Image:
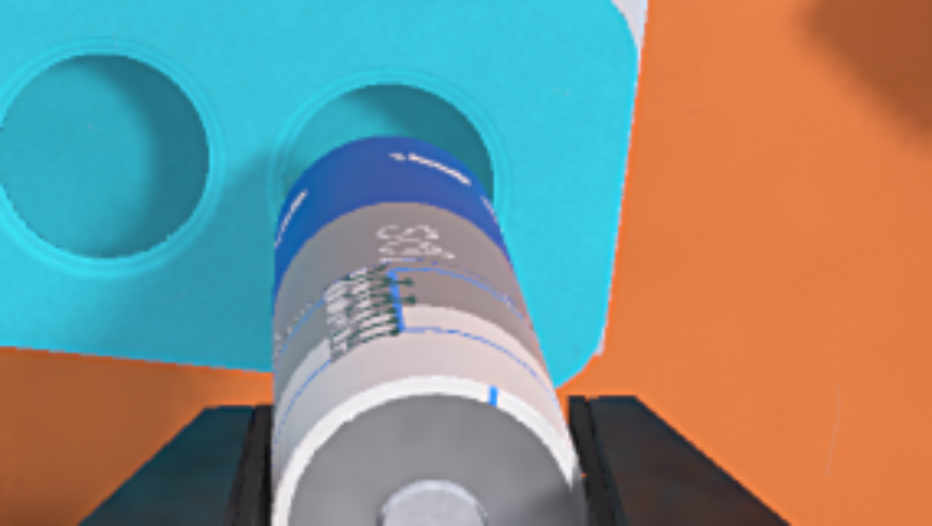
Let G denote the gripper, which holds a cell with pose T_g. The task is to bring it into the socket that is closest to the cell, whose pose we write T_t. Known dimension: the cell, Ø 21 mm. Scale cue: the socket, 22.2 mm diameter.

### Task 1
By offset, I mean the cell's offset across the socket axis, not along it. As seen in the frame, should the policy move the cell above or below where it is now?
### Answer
Below

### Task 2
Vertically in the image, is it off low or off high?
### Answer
High

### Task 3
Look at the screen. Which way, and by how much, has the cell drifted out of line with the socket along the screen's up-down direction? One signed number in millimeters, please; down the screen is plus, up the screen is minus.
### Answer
-1.2 mm

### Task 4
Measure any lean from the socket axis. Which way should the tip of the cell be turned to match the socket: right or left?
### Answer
Right

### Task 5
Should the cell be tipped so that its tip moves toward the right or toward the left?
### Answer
Its tip should move toward the right.

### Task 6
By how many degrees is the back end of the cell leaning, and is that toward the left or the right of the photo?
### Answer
3°, toward the right.
